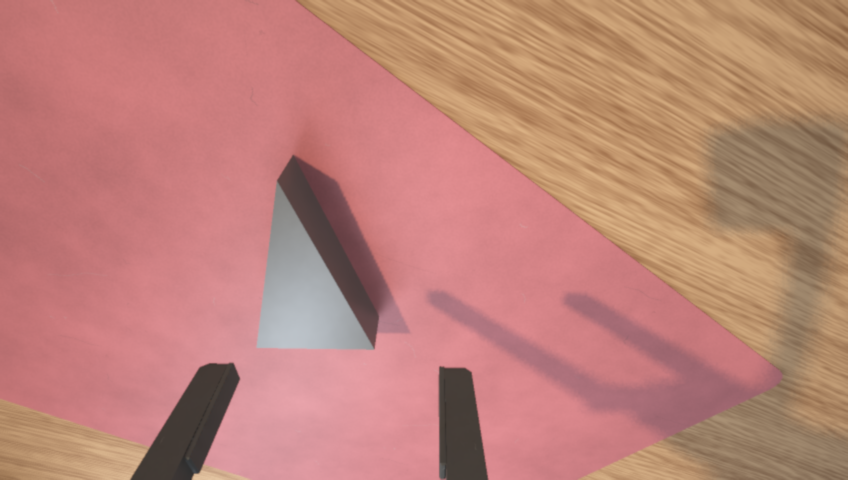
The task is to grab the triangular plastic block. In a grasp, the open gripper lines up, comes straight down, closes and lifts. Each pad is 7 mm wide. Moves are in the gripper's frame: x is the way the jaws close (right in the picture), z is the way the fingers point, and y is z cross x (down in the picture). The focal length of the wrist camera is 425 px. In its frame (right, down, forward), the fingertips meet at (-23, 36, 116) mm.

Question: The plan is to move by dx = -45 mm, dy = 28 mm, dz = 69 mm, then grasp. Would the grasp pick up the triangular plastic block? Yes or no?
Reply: No

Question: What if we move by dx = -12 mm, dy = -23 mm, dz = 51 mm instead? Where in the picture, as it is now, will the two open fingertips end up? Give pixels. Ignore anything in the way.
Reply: (241, 200) and (403, 202)

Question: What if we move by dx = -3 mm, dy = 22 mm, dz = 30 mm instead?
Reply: (274, 337) and (427, 340)

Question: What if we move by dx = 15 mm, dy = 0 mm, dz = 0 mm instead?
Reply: (293, 371) and (494, 374)

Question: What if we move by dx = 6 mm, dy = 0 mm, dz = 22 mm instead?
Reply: (282, 312) and (456, 315)

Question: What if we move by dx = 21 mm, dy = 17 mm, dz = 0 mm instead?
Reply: (322, 407) and (508, 410)

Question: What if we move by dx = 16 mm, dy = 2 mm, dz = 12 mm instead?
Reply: (306, 340) and (490, 343)
